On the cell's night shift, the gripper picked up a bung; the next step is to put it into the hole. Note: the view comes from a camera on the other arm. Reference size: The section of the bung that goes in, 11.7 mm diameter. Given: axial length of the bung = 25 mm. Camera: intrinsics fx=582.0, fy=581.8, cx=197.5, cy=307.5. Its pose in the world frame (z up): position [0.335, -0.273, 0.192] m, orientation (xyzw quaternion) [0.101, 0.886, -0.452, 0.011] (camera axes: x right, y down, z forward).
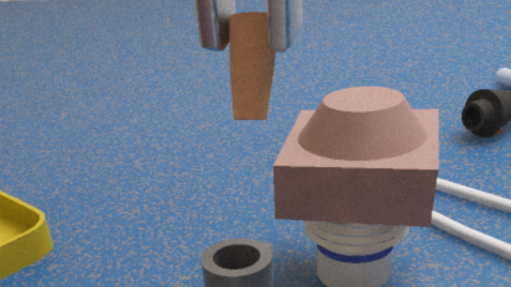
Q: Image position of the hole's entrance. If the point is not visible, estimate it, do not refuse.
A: (236, 256)

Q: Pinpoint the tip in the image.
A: (250, 119)

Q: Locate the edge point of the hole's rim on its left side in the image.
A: (212, 258)

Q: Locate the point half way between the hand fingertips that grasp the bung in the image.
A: (252, 41)

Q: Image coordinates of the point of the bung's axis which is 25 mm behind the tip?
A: (253, 17)

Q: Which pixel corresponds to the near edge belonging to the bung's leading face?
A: (251, 119)

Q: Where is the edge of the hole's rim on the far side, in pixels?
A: (235, 244)

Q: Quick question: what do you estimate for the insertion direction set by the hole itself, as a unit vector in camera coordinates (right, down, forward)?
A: [0.11, 0.80, 0.59]

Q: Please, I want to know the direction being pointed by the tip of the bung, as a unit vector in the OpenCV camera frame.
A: [-0.01, 0.96, 0.29]

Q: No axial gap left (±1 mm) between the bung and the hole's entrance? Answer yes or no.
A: no

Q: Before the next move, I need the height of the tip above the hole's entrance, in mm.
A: 26.4 mm

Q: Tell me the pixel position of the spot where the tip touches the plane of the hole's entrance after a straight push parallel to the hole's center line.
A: (255, 208)

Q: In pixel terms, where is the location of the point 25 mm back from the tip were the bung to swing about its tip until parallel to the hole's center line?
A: (244, 18)

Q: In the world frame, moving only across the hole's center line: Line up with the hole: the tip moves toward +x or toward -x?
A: +x

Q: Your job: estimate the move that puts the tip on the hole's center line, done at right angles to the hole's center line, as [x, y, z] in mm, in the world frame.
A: [11.3, 24.5, 0.0]

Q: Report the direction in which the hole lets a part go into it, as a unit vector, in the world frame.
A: [0.00, 0.00, -1.00]

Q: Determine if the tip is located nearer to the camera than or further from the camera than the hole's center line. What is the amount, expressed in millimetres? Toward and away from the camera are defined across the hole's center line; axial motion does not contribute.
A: further, 26.3 mm

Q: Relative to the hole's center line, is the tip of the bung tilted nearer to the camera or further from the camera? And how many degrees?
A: nearer, 20°

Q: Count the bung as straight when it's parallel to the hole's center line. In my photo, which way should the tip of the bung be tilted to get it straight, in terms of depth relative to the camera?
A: Away from the camera

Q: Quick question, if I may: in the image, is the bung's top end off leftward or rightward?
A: It is off 6° rightward.

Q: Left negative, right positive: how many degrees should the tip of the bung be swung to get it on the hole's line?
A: 6°
